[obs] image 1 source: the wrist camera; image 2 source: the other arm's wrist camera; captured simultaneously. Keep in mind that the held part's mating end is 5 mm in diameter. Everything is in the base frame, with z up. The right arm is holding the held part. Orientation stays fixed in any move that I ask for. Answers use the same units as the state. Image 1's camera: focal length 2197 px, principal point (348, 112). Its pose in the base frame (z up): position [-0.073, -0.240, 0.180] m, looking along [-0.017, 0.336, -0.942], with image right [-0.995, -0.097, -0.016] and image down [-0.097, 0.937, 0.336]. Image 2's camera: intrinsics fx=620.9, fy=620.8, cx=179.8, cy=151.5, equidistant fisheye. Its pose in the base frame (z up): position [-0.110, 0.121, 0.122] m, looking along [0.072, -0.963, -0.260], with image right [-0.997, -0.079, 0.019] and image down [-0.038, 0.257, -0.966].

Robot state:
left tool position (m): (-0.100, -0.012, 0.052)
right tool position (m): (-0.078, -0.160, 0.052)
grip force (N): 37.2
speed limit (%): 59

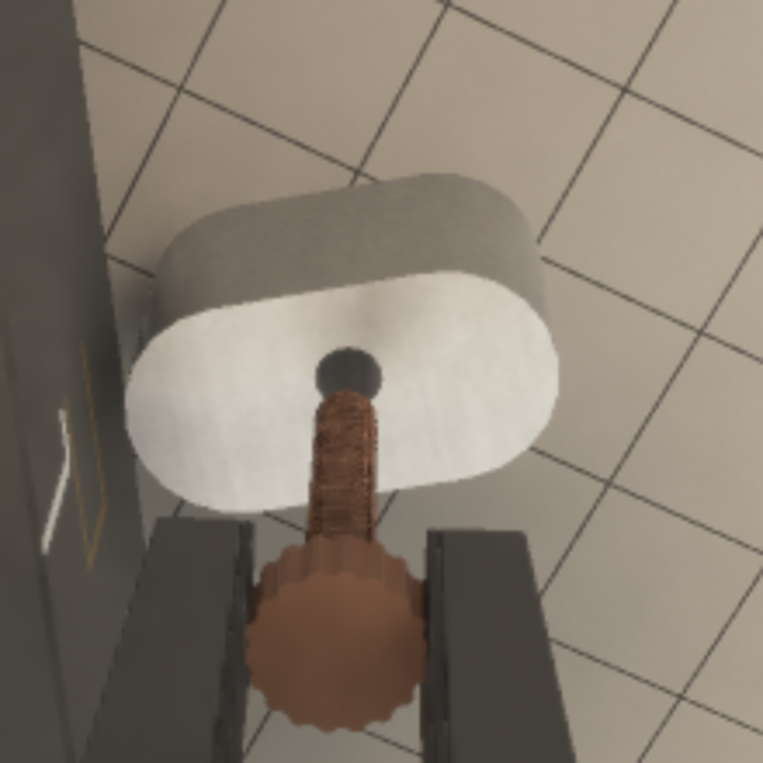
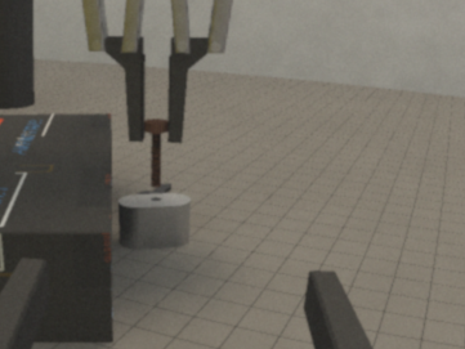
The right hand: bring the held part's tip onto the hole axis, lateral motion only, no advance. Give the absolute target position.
(-0.078, -0.160, 0.052)
